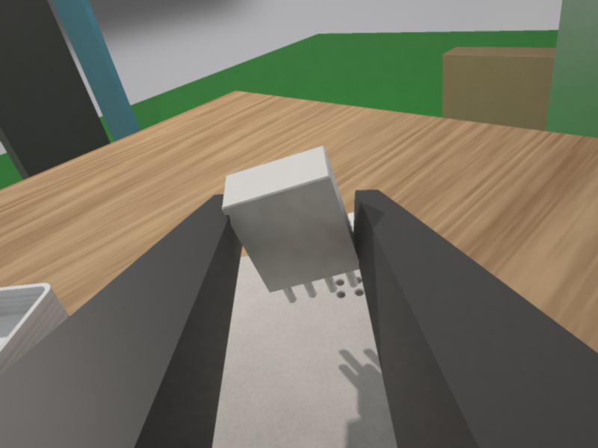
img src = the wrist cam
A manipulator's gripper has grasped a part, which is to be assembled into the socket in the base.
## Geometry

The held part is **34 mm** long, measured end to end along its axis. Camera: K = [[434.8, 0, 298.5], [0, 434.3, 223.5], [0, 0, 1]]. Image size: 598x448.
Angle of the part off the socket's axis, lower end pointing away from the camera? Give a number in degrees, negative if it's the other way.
+8
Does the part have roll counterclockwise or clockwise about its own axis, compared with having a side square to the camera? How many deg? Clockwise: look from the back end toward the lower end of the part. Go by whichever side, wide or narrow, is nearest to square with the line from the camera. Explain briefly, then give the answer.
Across its lower end, its midline runs from (289, 292) to (355, 275)
Square to the camera, that would run from (290, 298) to (353, 270)
So it's rolled about 12° clockwise
Final answer: Clockwise, 12 degrees
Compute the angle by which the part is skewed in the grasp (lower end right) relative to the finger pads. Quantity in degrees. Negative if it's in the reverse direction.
+17
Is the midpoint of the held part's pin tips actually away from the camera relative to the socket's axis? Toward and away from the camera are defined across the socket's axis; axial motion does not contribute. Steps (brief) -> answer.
Lower end at (322, 284), socket at (367, 285)
Gap along the axis ≈ 12.8 mm
Pushed straight in, it lands at (329, 321)
Its miss has a component of 30.3 px toward the camera
Scale that way ≈ 2.6 px/mm
Offset = 30.3 / 2.6 = 11.7 mm
Final answer: No
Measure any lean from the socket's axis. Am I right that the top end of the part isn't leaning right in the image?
Yes
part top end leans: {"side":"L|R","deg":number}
{"side":"L","deg":8}
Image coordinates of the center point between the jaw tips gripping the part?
(297, 216)
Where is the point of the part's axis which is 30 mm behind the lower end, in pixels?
(280, 190)
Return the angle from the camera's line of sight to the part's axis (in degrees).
43 degrees
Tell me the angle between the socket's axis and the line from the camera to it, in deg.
48 degrees
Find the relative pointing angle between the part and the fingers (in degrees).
77 degrees
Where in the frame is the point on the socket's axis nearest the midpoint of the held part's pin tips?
(363, 248)
